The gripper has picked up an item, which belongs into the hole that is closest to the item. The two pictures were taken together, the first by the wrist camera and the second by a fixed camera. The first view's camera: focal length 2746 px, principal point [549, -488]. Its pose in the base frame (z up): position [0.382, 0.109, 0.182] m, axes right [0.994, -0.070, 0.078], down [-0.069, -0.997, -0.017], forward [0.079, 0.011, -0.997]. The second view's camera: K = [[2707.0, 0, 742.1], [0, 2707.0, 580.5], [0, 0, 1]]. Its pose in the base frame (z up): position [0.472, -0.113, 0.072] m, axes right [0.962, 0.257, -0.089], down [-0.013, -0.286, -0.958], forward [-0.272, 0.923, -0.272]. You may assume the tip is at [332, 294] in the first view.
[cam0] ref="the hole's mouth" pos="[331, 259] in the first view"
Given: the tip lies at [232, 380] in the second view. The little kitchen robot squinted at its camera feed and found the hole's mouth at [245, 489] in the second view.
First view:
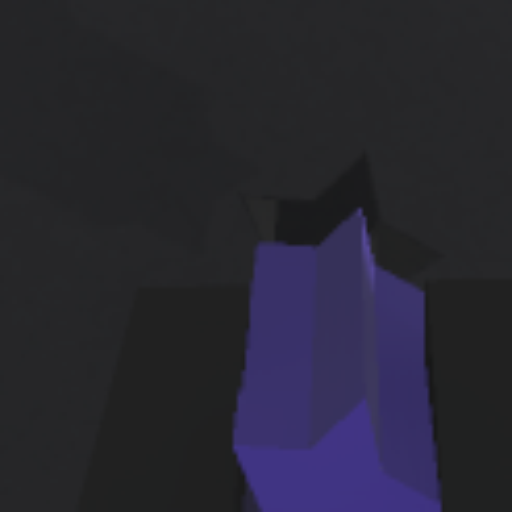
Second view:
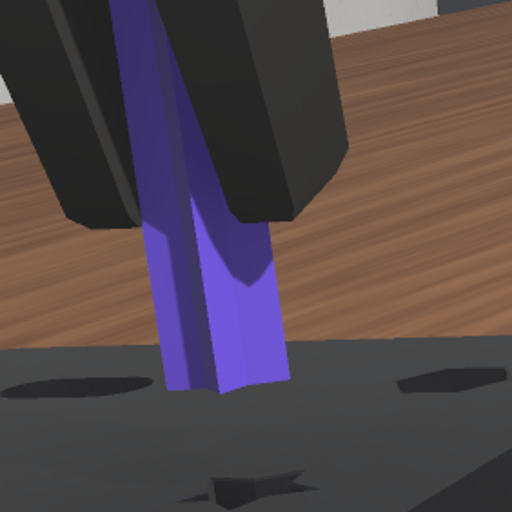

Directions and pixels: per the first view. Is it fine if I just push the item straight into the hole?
Yes. It's lined up and straight, so slide it straight in.
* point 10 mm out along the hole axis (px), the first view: [331, 307]
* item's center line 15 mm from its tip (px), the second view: [203, 182]
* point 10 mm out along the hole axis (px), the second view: [227, 360]
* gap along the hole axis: 8.4 mm
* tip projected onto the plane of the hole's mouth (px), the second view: [248, 488]
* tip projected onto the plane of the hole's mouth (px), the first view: [332, 255]
